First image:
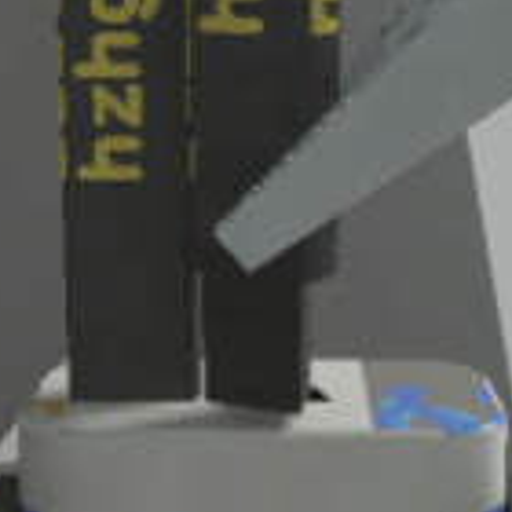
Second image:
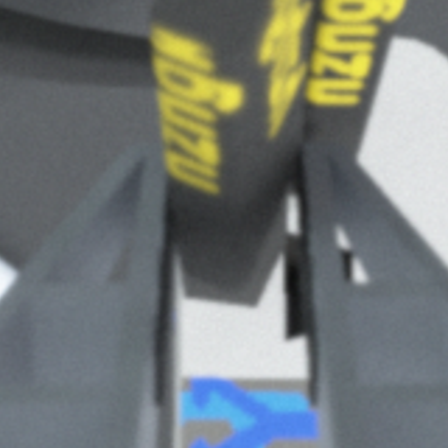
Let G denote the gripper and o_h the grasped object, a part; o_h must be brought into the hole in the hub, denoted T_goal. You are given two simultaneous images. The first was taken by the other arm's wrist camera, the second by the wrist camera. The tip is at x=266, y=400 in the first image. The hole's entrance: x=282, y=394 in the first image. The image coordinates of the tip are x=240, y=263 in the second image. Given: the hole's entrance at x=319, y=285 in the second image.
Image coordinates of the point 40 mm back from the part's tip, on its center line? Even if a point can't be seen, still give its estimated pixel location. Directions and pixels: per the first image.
x=264, y=25
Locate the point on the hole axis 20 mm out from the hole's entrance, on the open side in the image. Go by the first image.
x=282, y=221
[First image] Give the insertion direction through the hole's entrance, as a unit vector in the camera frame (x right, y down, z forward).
[0.00, 0.98, 0.19]
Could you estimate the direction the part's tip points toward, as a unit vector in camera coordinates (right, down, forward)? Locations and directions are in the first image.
[0.00, 0.97, 0.24]
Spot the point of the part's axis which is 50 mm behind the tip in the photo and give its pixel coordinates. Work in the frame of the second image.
x=237, y=51
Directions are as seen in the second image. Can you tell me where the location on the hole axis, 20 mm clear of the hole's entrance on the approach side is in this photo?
x=338, y=218
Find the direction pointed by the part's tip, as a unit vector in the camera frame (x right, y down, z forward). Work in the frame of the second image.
[0.00, 0.46, 0.89]
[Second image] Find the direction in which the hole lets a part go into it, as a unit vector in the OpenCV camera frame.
[-0.05, 0.46, 0.88]
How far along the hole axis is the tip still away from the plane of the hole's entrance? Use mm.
2 mm
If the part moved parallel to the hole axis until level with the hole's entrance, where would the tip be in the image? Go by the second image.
x=239, y=268
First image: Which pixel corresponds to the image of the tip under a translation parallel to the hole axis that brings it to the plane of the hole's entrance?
x=266, y=414
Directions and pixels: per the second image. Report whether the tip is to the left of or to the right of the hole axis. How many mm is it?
left, 8 mm
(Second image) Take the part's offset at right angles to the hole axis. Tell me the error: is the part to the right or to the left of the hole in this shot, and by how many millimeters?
To the left, 8 millimeters
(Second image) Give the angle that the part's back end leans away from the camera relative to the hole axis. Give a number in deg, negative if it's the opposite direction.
-1
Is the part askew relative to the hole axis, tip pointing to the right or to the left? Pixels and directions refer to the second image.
right
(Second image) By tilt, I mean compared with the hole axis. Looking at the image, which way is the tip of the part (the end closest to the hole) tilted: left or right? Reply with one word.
right
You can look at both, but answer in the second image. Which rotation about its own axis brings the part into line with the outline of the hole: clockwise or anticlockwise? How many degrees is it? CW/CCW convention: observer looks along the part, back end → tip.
anticlockwise, 24 deg
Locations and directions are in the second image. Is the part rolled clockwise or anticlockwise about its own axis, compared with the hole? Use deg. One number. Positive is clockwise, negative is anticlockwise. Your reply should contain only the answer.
24
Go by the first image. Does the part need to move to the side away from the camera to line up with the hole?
Yes
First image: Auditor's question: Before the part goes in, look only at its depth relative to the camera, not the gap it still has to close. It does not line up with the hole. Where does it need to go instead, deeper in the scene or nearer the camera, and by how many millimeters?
Deeper in the scene, 8 mm
